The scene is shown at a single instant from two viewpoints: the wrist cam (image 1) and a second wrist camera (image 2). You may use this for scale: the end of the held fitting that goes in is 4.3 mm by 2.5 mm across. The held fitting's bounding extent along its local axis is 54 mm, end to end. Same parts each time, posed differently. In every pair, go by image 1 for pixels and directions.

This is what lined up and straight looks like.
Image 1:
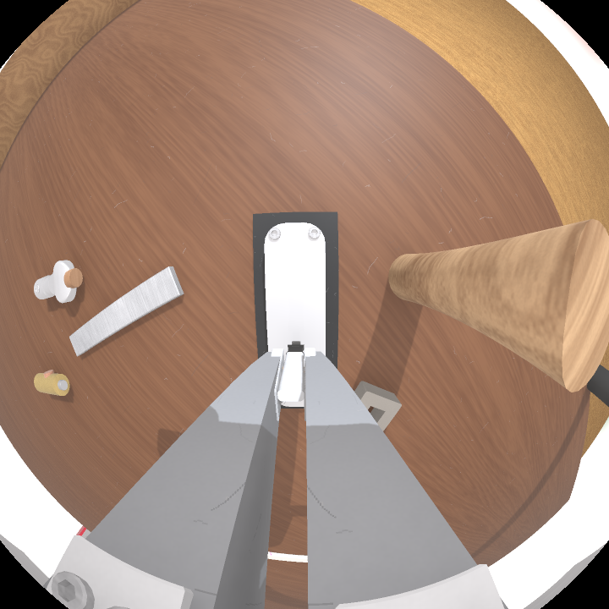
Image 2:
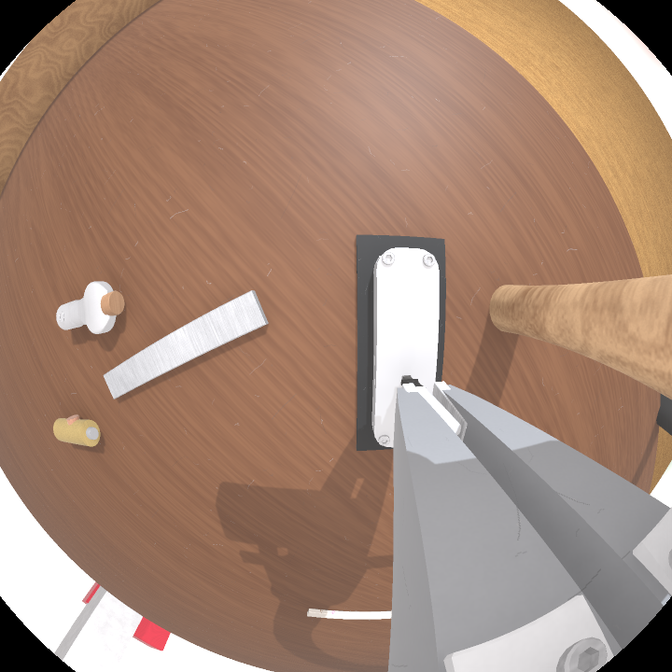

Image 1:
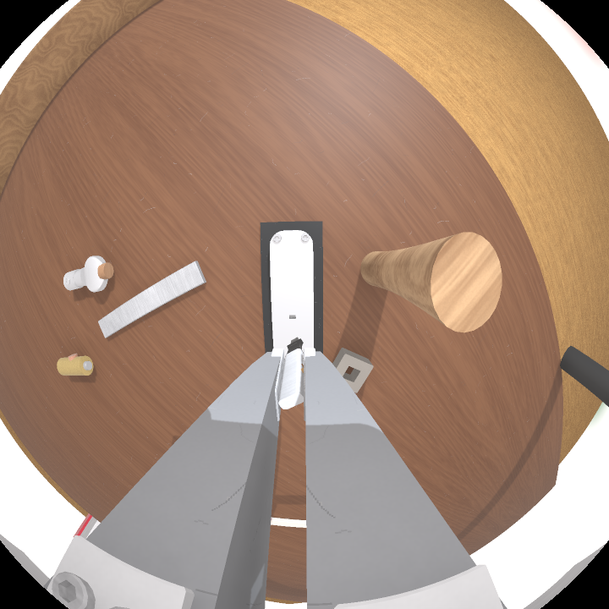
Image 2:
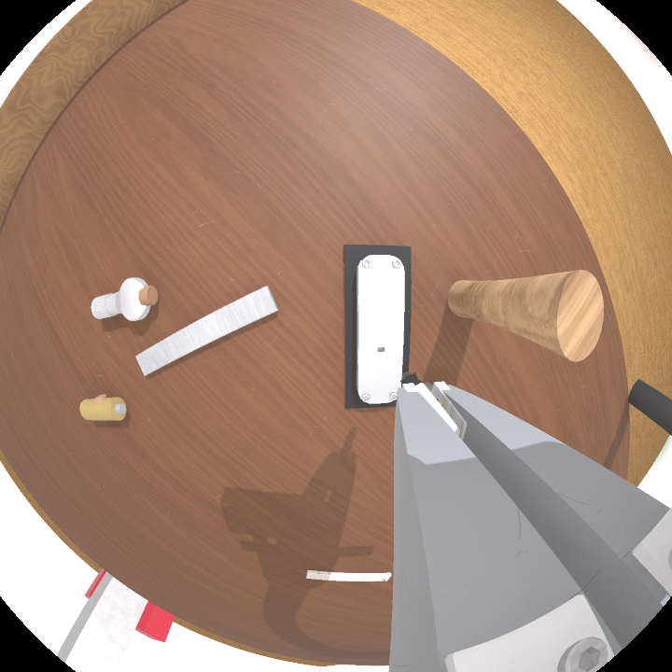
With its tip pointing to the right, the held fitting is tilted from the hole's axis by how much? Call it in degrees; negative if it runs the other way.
1
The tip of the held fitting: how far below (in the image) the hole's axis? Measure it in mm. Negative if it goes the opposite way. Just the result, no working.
0.3
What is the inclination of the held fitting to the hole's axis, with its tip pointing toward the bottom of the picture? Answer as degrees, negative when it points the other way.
-3
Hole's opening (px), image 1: (292, 316)

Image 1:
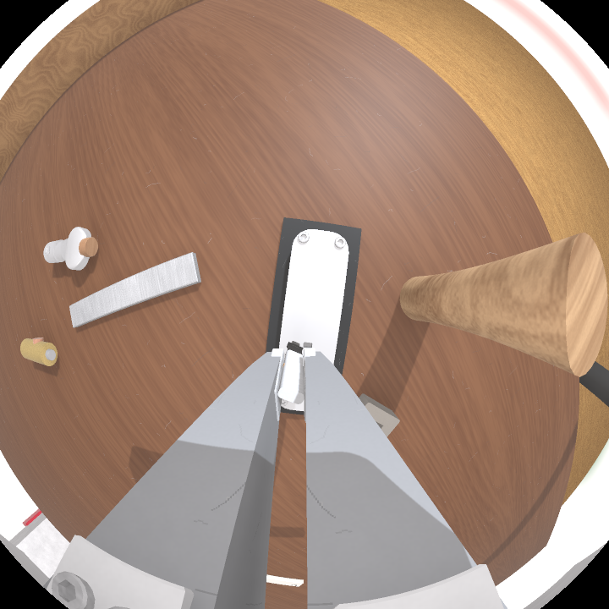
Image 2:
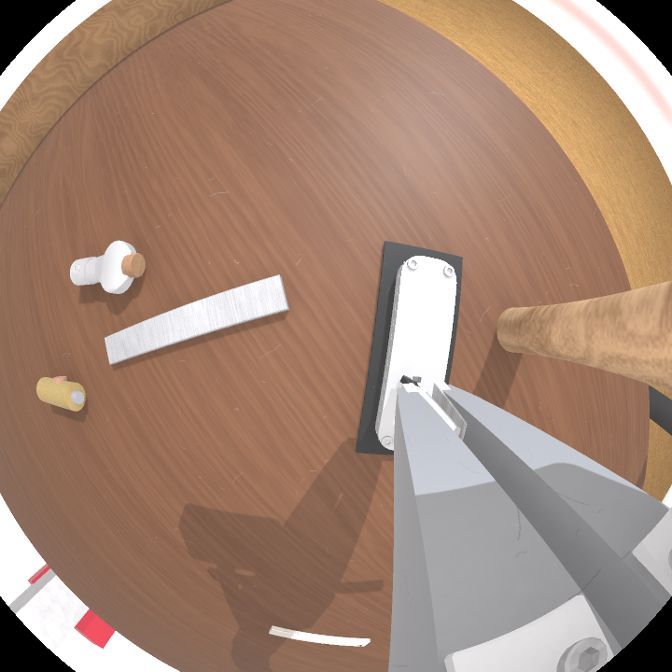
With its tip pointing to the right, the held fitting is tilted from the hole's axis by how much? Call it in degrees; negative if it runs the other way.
0
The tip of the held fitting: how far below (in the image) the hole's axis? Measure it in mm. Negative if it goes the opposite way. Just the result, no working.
-1.3
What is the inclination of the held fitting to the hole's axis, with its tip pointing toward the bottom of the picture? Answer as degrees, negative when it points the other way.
-7
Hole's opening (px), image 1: (307, 345)
